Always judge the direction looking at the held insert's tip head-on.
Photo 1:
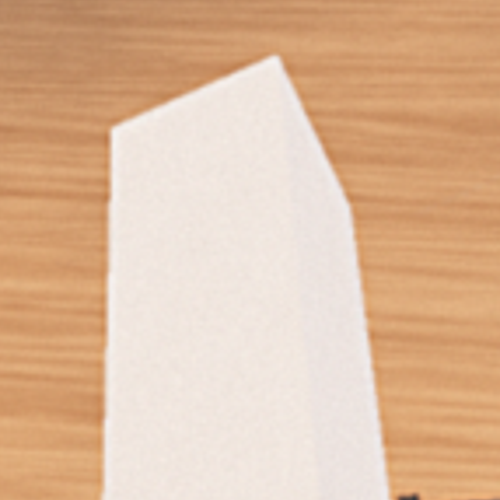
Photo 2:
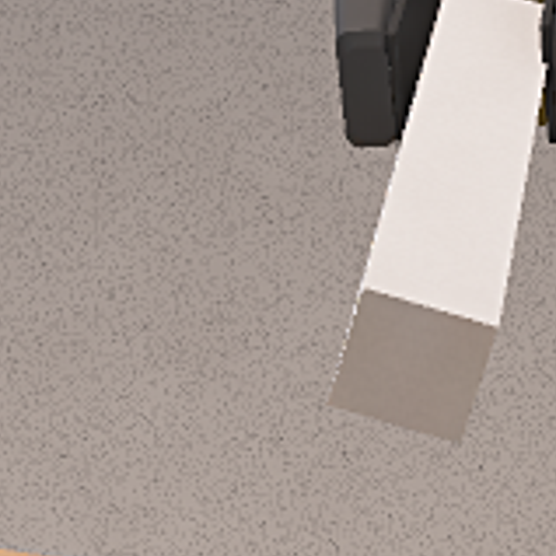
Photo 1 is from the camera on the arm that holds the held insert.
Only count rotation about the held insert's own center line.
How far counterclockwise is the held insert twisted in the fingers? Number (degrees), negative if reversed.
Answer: -20.6

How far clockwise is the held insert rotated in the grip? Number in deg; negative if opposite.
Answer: 20.6
